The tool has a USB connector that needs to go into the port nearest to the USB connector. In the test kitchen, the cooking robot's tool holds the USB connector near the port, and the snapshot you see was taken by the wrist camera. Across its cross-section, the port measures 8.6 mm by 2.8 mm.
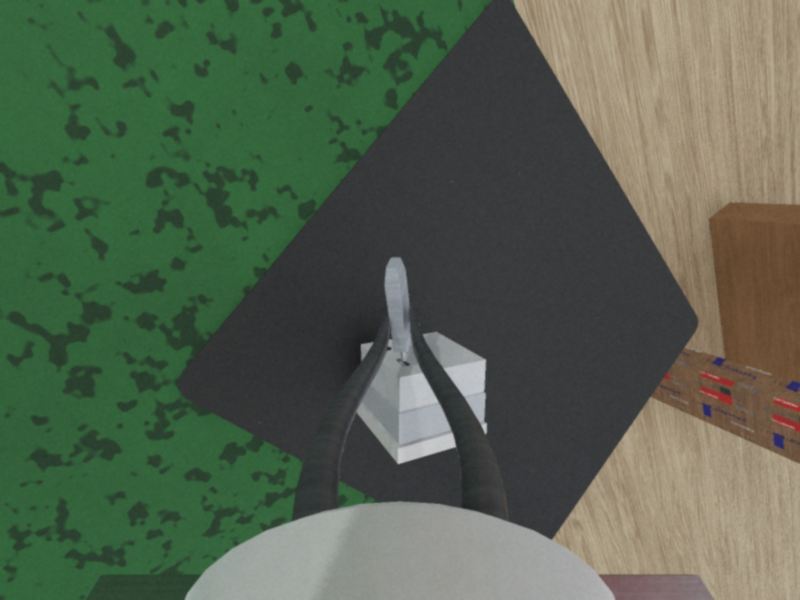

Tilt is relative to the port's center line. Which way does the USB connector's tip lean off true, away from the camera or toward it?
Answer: Away

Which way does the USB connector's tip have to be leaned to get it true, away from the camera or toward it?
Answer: Toward

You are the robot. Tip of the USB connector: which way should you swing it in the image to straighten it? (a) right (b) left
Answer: b

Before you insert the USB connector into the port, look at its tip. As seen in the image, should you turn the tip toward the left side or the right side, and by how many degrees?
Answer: The left side, 6 degrees

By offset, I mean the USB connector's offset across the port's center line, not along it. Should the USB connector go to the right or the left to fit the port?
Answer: It should go to the left.

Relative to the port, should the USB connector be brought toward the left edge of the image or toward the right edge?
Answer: It should be brought toward the left edge.

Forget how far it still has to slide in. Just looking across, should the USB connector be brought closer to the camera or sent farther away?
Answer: farther away

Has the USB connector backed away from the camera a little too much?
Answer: No

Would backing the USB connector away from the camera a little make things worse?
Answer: No

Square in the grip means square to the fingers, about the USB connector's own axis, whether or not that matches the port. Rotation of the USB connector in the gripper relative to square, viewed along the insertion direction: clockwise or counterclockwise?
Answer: Clockwise

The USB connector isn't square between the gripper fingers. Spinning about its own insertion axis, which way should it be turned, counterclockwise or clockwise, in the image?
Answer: counterclockwise

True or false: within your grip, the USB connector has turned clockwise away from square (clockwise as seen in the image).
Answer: True

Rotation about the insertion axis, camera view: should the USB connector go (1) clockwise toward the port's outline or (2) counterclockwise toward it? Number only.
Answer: 2

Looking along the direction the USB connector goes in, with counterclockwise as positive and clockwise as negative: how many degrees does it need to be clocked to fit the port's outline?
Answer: 37°
